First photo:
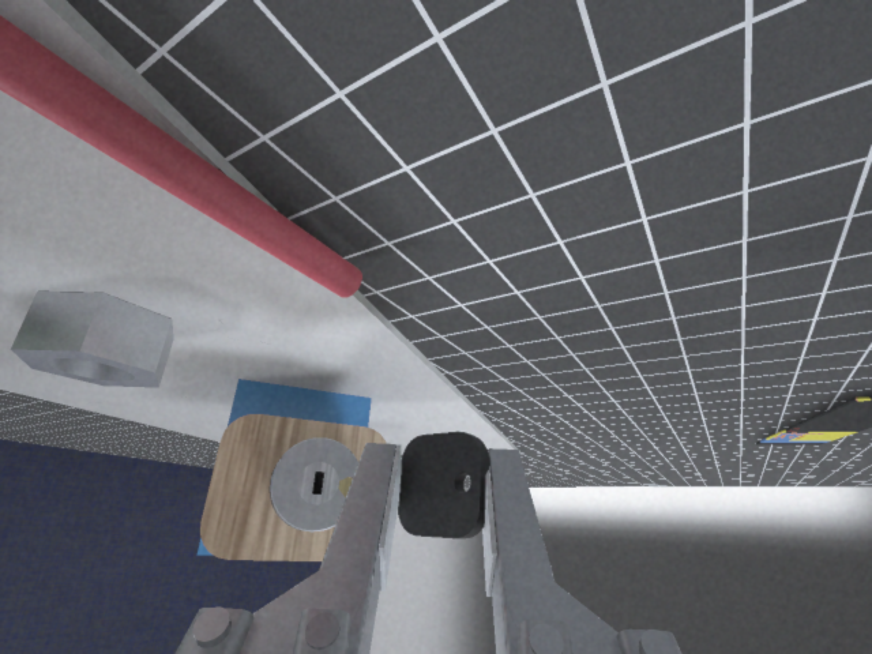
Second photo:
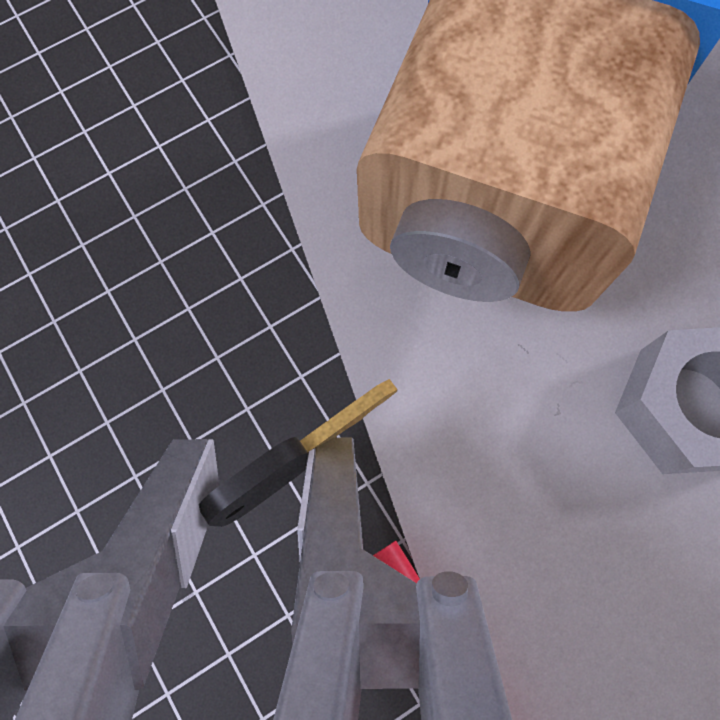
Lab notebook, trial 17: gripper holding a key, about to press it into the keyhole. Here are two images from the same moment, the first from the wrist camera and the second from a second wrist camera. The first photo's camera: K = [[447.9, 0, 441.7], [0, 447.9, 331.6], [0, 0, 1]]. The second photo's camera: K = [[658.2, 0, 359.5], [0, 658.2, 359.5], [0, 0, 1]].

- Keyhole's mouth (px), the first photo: (318, 482)
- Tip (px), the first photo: (342, 485)
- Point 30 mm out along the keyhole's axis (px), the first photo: (335, 474)
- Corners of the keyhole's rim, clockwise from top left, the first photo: (315, 471), (324, 472), (321, 494), (311, 494)
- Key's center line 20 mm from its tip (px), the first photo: (403, 484)
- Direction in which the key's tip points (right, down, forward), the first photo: [-0.81, 0.20, 0.55]
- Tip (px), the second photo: (393, 385)
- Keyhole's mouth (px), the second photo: (452, 270)
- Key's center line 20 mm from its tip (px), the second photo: (306, 448)
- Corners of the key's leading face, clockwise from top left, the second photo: (389, 378), (397, 389), (397, 391), (389, 381)
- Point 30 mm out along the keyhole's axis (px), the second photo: (400, 407)
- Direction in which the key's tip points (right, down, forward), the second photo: [0.81, -0.58, 0.14]
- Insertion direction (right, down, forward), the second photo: [0.37, -0.90, 0.24]
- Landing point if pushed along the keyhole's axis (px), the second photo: (441, 261)
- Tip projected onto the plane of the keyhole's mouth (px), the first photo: (326, 490)
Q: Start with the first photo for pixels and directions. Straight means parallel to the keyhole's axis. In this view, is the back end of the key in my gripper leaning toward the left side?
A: No
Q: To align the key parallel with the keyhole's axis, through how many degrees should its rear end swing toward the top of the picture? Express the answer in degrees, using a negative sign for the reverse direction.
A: 1
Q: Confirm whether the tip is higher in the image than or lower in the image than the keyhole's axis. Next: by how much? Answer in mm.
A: 2 mm lower
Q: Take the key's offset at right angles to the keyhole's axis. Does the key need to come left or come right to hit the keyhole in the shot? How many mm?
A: Left, 2 mm
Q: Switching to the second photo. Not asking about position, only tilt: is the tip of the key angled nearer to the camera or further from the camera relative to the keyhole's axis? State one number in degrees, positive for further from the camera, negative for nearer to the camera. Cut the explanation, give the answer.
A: -2
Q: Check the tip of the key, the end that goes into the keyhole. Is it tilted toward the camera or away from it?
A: Toward the camera
